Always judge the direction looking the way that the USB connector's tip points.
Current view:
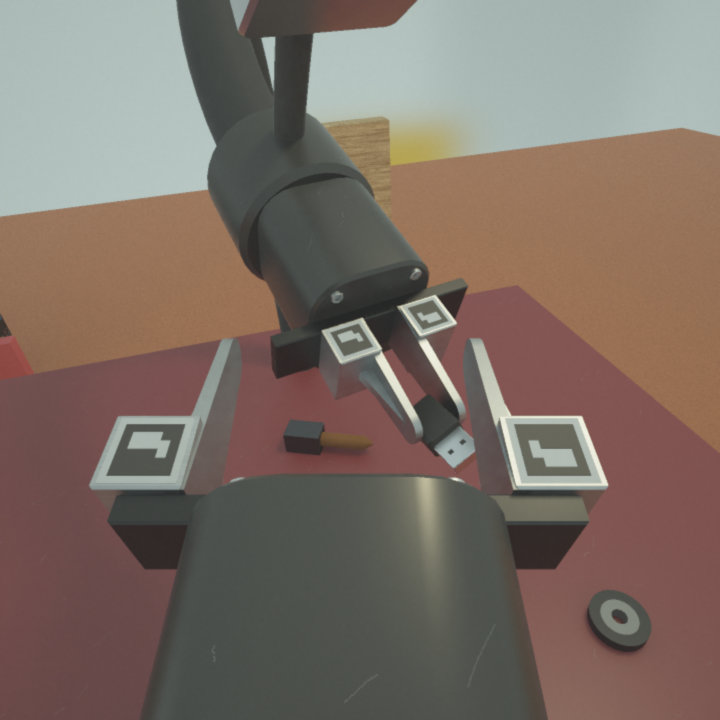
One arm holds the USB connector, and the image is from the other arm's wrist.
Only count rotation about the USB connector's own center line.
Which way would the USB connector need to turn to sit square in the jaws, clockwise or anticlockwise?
anticlockwise
